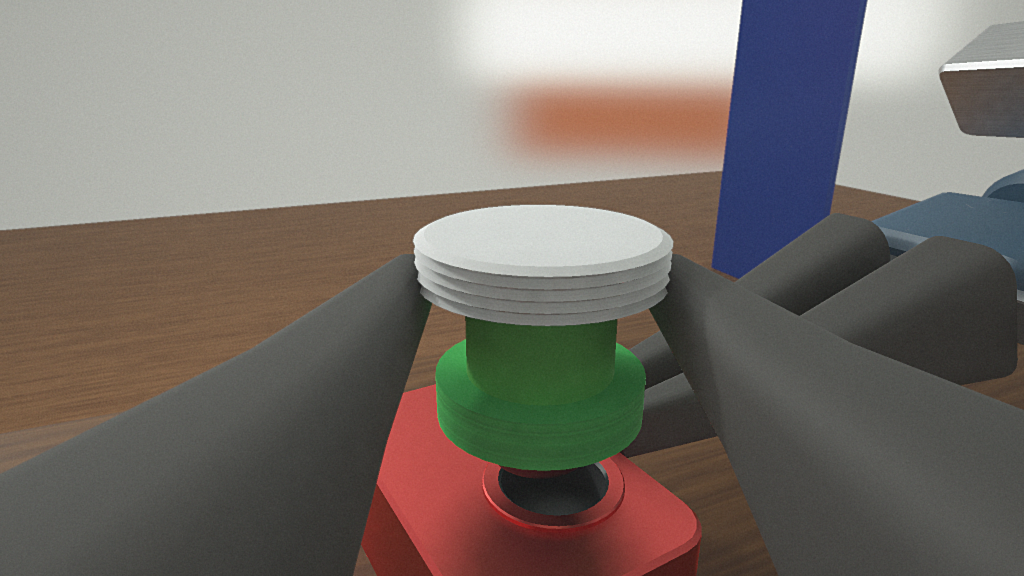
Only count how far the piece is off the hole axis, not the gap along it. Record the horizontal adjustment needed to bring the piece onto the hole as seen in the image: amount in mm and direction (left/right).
4.0 mm right
